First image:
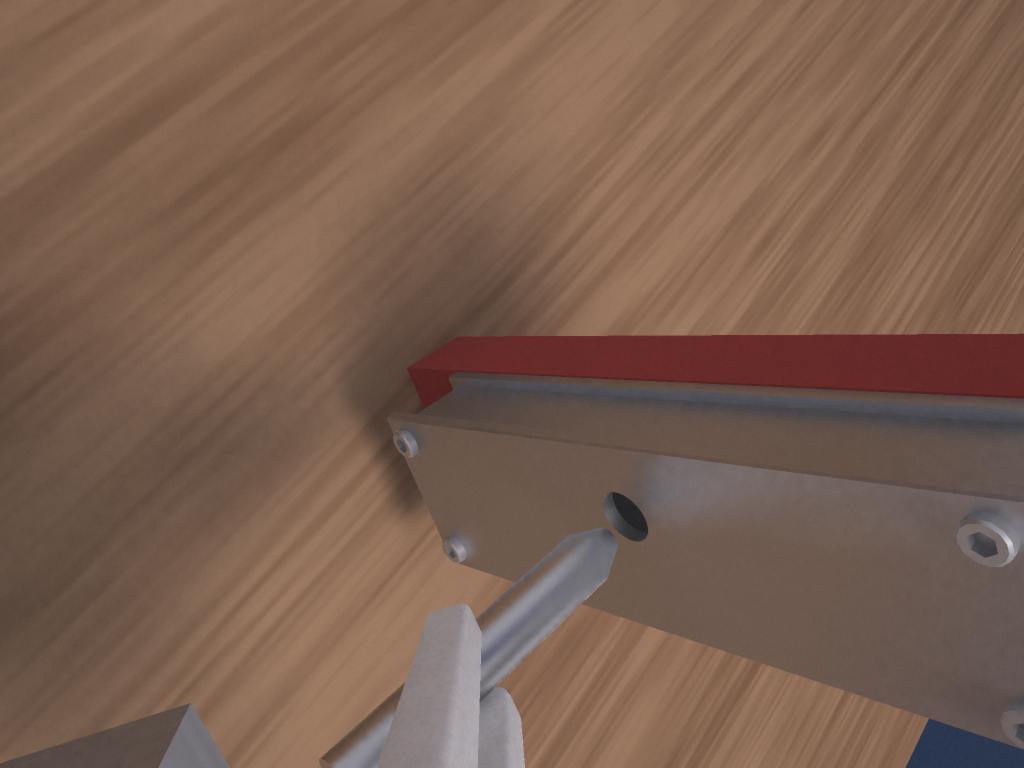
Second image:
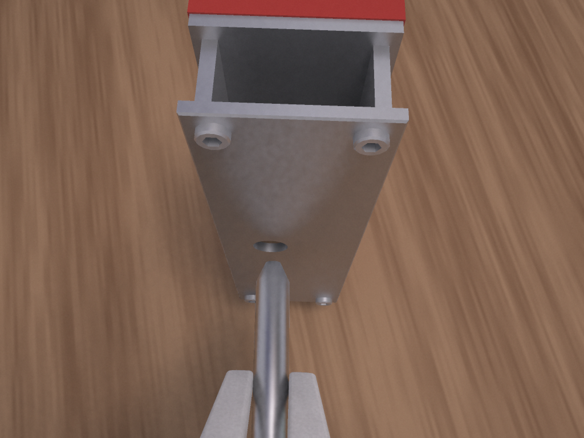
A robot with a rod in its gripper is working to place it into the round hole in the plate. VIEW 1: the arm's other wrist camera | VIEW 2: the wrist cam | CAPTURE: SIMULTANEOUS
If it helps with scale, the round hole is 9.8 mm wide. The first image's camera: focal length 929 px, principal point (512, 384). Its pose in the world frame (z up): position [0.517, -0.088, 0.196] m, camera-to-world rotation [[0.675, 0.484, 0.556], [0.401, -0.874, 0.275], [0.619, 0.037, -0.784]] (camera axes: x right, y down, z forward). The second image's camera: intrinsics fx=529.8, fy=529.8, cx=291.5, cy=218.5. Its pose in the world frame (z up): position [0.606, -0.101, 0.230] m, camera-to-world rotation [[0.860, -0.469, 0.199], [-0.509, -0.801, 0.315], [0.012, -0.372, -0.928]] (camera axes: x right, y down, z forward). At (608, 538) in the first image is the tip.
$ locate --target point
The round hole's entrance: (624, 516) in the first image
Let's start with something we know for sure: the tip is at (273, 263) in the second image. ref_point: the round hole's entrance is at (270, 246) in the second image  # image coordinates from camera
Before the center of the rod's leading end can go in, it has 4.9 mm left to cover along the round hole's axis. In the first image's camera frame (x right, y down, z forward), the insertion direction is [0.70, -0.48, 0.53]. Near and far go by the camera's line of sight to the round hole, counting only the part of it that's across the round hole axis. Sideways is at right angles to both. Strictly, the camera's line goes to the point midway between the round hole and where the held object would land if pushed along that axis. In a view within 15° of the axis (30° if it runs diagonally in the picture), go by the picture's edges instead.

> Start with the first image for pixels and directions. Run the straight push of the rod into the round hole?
No. Shift the rod 0.001 m up in the image and 0.001 m toward the camera. Then push it straight in.
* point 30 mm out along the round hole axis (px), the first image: (497, 627)
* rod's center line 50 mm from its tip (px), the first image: (376, 753)
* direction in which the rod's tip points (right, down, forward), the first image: [0.69, -0.50, 0.53]
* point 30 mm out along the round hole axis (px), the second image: (265, 354)
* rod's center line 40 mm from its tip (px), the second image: (270, 414)
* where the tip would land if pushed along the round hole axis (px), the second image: (273, 246)
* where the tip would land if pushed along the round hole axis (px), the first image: (626, 521)

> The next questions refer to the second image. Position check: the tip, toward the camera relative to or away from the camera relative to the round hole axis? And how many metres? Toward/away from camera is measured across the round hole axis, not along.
0.000 m
